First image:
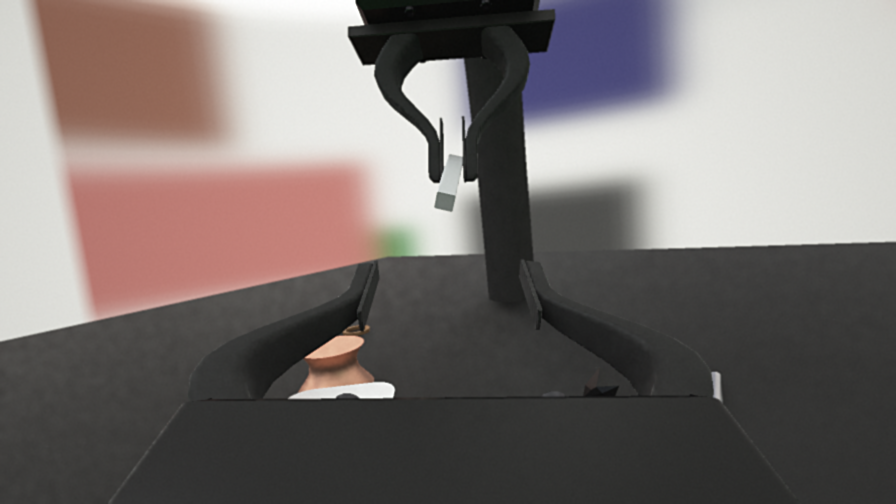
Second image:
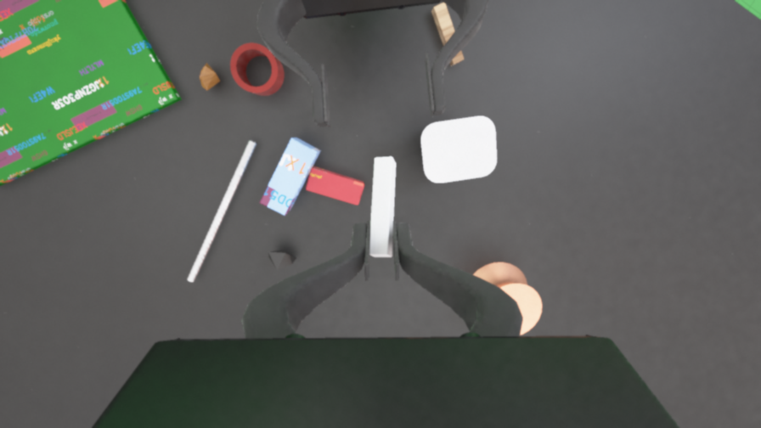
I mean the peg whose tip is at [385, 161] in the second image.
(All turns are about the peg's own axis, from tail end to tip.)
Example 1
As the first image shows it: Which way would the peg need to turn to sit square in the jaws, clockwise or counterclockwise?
counterclockwise
